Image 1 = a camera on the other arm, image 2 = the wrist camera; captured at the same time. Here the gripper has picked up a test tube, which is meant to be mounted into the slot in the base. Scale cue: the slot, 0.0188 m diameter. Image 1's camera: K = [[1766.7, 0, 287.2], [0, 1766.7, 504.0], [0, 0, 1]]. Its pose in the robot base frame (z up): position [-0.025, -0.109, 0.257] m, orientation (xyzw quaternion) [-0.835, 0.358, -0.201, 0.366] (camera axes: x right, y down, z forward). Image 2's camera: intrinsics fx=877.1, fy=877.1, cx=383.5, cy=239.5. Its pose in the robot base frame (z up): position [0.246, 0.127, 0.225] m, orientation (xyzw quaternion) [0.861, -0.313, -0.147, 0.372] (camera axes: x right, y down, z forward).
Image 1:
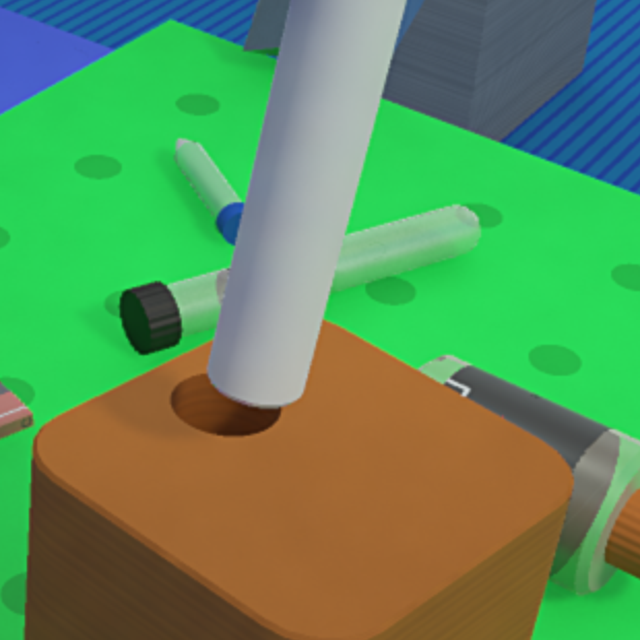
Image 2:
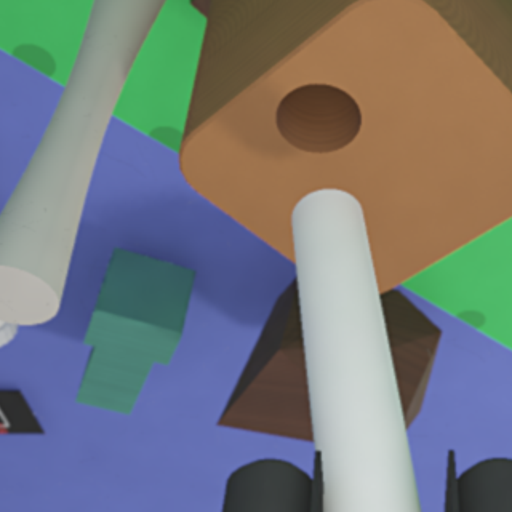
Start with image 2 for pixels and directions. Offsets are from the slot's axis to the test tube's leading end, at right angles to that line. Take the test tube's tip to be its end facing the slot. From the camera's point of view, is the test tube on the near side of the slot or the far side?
The far side.
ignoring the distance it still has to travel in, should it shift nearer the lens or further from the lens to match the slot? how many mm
nearer the lens, 15.0 mm
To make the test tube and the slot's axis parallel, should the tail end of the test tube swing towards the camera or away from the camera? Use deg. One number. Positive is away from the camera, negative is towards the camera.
4
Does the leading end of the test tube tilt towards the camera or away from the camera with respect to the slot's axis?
away
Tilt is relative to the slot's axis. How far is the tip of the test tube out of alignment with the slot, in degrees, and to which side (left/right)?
6 degrees, left
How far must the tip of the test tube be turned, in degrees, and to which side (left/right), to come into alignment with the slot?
6 degrees, right
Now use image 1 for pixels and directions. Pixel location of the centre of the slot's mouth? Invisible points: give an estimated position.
[225, 403]
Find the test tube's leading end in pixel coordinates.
[254, 384]
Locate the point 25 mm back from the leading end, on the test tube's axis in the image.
[289, 240]
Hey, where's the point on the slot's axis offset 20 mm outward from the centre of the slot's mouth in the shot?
[238, 301]
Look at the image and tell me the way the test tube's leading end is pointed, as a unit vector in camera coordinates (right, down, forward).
[-0.22, 0.82, 0.53]
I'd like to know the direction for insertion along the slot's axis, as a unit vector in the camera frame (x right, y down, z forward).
[-0.12, 0.79, 0.61]
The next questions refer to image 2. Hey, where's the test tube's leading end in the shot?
[326, 214]
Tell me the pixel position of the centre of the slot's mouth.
[318, 119]
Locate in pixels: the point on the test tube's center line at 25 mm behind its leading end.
[338, 294]
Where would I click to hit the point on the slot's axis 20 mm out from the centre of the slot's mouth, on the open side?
[316, 179]
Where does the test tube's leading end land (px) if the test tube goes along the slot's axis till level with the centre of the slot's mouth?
[327, 172]
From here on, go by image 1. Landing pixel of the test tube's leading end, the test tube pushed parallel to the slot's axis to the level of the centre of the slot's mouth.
[244, 457]
